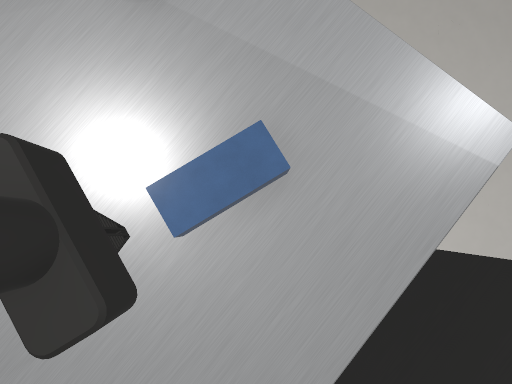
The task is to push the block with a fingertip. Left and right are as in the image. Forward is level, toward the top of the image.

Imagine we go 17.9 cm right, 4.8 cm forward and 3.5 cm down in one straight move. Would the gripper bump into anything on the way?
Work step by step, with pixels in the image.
Path of the gripper's tip: [123, 234] to [293, 191]
Height above the table: 1.3 cm to -2.2 cm
After 4.5 cm, a finger hits the block at [161, 215].
Answer: Yes
